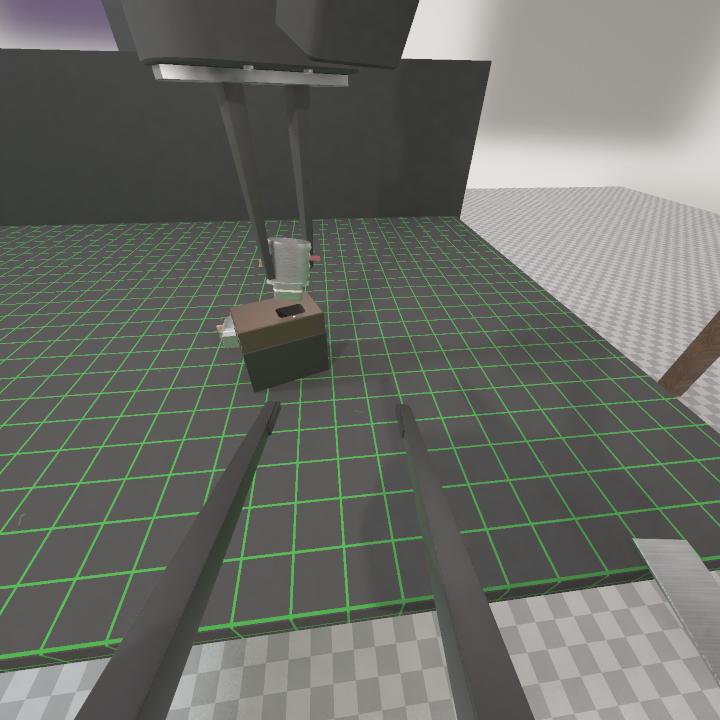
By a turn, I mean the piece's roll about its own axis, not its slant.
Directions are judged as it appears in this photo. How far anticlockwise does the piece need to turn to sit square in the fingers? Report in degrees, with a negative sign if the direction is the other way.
26
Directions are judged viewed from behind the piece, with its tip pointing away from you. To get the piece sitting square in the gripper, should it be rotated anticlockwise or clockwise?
Anticlockwise
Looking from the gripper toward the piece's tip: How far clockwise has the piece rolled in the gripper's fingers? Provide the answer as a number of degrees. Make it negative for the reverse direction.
26
